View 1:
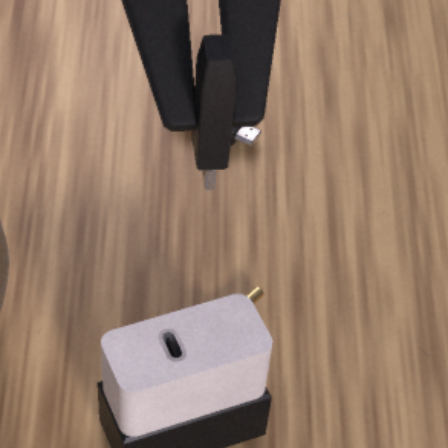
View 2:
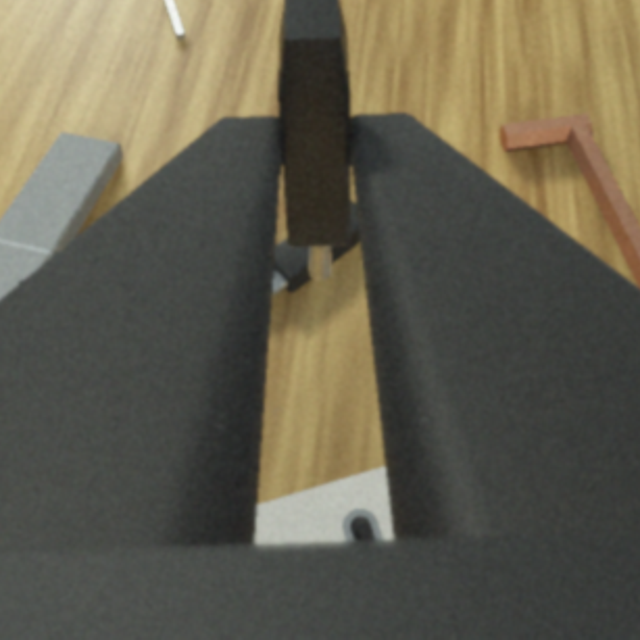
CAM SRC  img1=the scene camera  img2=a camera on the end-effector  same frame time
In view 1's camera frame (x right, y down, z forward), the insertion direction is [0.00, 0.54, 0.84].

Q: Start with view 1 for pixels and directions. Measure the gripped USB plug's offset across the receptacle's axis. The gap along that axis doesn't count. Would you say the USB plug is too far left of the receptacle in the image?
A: No

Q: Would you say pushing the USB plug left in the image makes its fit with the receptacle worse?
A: No

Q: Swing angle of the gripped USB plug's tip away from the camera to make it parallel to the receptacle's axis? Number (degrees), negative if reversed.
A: 0

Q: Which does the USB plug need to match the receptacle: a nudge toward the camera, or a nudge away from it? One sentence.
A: It needs a nudge away from the camera.

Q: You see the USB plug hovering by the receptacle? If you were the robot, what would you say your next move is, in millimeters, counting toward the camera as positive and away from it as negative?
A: -2.8 mm

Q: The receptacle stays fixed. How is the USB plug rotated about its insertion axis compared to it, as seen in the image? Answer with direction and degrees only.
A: clockwise 15 degrees

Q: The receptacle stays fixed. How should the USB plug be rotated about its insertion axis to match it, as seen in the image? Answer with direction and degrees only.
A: counterclockwise 15 degrees
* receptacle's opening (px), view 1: [172, 344]
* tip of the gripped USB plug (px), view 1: [208, 177]
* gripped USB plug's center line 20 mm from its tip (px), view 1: [213, 106]
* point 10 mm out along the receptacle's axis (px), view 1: [173, 322]
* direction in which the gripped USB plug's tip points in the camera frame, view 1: [0.00, 0.54, 0.84]
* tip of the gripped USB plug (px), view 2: [319, 253]
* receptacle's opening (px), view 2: [366, 544]
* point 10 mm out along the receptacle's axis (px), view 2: [367, 513]
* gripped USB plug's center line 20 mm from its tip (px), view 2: [315, 127]
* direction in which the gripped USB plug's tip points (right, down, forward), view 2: [0.00, 0.76, 0.65]
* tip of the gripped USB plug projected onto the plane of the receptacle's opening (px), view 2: [326, 521]
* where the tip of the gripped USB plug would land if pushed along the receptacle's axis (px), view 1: [196, 354]

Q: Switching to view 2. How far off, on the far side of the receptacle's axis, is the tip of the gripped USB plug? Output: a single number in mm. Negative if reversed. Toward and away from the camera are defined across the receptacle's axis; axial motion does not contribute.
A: 3.5

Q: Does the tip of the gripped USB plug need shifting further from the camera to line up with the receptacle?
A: no
